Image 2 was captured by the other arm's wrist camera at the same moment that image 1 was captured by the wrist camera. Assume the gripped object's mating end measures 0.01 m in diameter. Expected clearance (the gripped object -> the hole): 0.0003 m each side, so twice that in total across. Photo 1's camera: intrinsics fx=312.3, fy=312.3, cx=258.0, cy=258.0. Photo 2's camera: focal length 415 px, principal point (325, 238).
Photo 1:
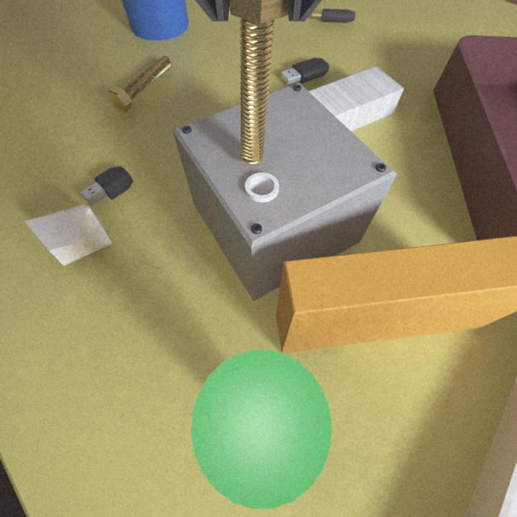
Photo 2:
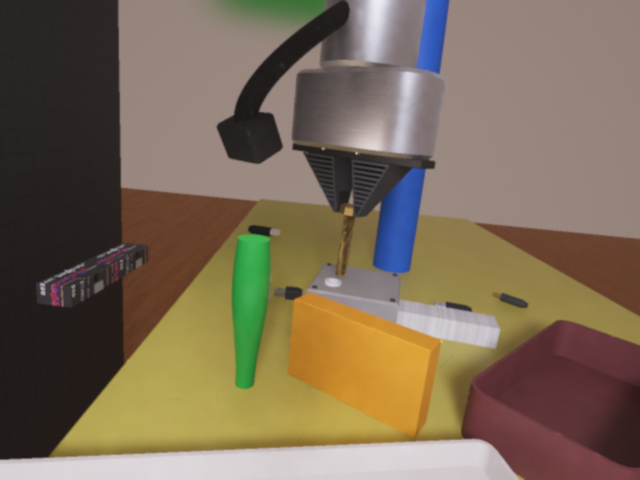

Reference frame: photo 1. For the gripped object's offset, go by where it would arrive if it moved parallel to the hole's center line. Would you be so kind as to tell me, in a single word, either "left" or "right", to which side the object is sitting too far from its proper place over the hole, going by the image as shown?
left

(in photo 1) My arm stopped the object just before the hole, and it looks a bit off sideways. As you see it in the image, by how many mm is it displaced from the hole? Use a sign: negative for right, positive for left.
+4 mm

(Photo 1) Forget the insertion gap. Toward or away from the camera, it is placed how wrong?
Too far away from the camera

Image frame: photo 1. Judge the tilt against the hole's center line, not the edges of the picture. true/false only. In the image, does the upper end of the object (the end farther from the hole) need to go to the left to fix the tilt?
true
